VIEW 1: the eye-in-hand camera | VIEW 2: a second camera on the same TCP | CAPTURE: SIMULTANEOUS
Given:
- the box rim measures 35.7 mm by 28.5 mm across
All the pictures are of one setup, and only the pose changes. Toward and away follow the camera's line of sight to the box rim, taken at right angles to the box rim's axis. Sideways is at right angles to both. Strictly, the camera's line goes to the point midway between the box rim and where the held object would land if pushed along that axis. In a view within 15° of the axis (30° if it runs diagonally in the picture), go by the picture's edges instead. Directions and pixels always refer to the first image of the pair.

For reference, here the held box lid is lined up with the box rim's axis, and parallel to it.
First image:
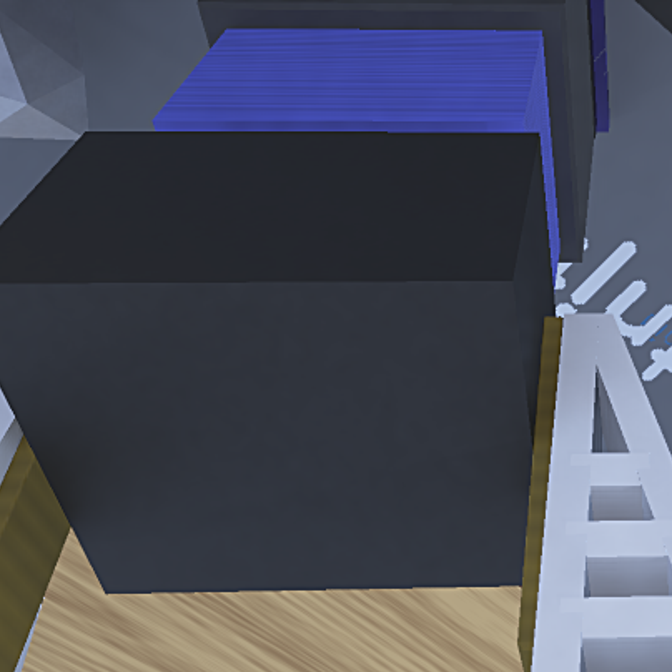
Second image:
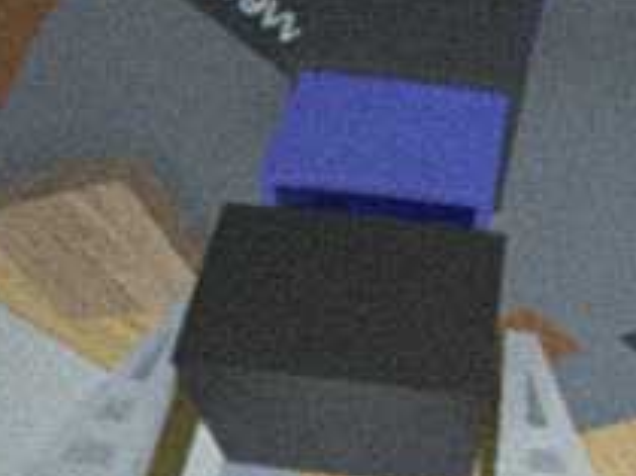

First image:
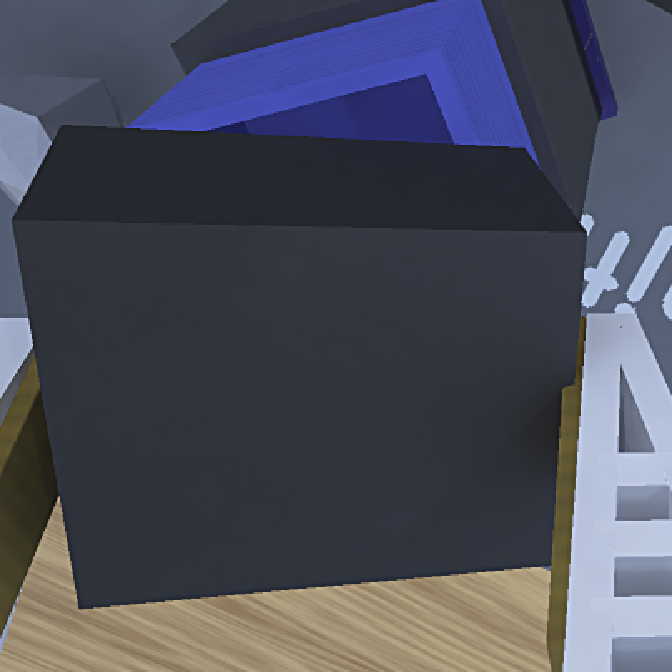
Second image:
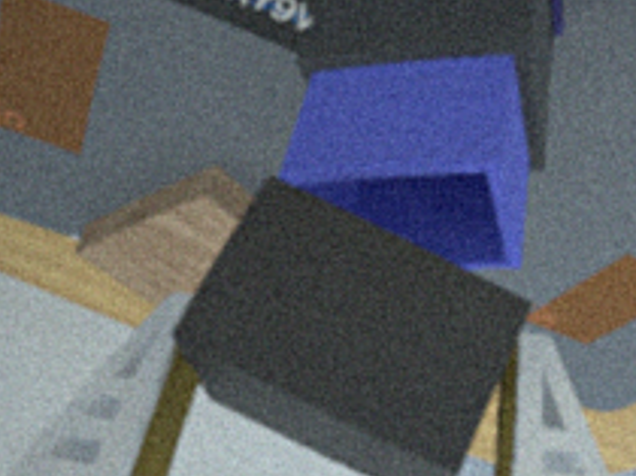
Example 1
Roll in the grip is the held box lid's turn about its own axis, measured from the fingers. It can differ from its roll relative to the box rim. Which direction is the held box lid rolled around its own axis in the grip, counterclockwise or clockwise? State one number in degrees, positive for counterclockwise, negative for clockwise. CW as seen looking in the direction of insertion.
-7.7

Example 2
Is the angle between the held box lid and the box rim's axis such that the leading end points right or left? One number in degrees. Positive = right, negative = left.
-12.3

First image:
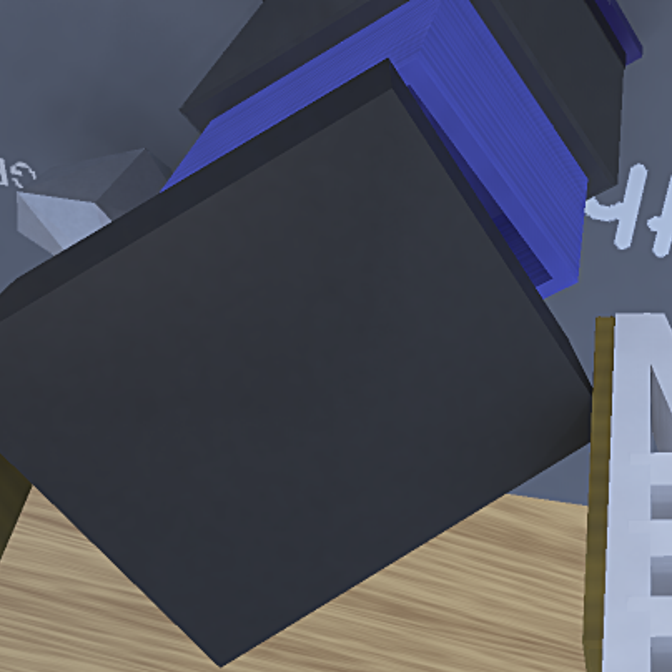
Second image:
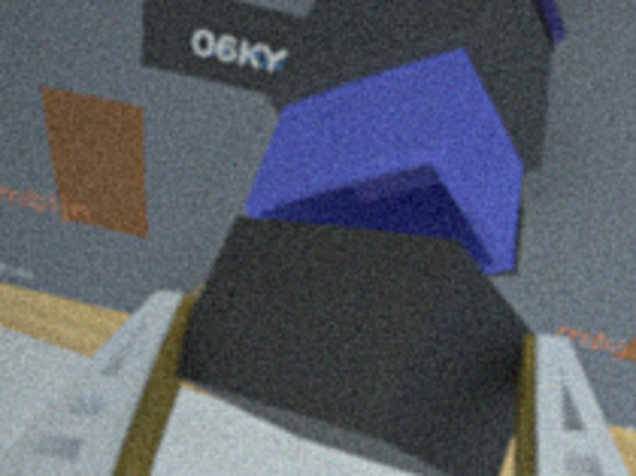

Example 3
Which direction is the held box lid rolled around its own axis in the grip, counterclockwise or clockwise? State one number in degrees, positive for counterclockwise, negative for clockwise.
28.1

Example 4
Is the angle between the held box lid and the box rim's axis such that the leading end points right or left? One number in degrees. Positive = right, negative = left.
-4.1

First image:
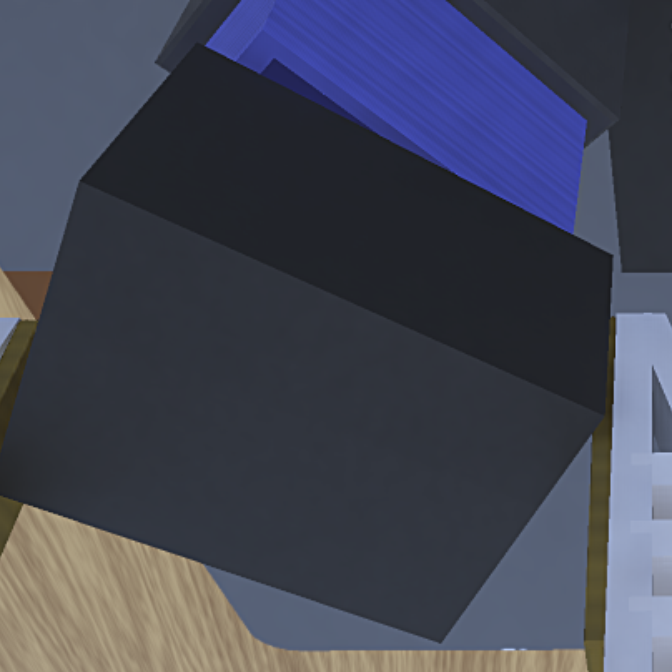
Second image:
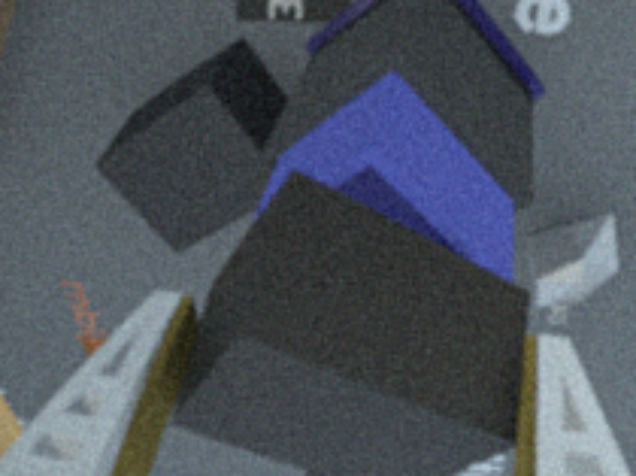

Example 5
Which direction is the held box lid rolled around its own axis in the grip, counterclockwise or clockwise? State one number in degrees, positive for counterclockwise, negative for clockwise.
-31.3

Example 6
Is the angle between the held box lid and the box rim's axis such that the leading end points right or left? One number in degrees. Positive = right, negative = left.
2.5

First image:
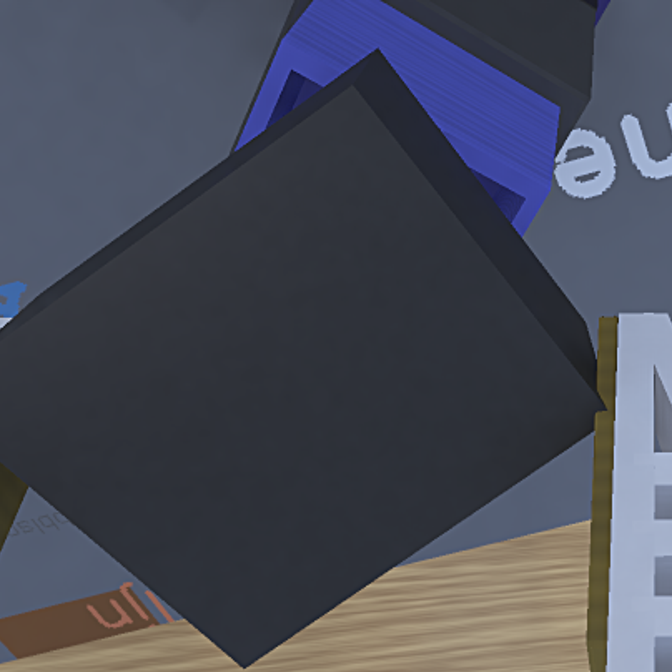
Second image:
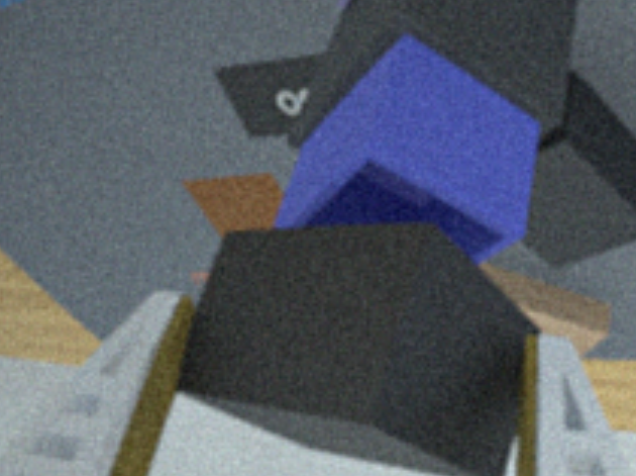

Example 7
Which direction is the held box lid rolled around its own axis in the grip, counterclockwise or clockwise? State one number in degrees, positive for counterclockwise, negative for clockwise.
32.9

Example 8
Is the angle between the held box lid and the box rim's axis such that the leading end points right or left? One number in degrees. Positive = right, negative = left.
-1.0

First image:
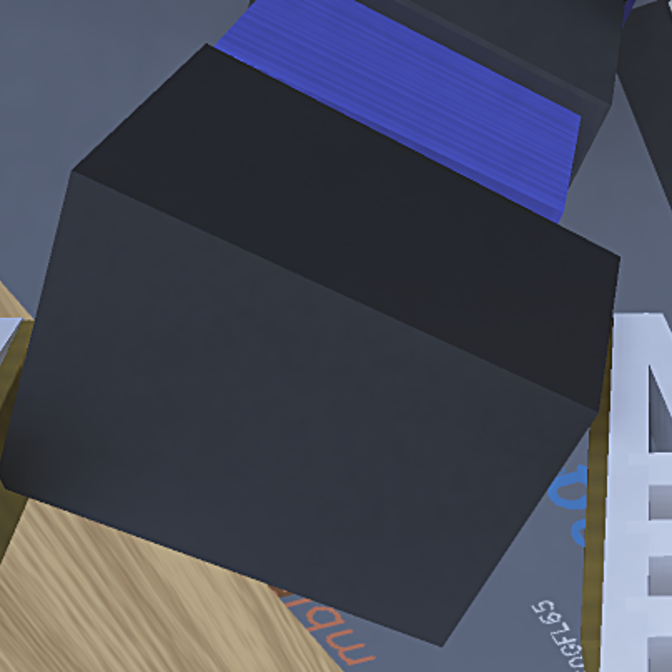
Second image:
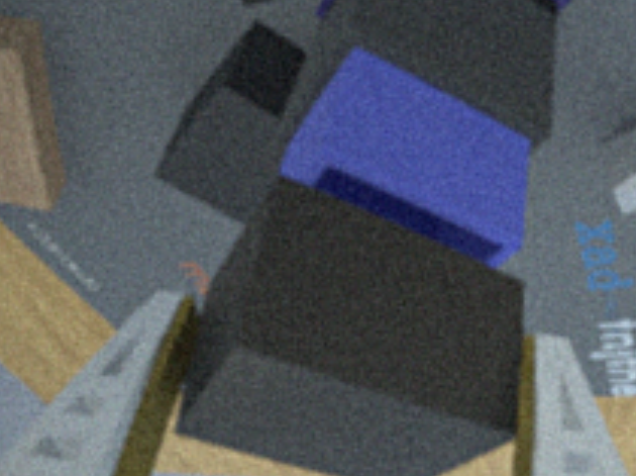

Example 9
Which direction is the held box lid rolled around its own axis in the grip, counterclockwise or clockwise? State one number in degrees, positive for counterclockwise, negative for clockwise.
-29.8

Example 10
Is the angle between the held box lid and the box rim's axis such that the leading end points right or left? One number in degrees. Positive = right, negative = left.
1.6
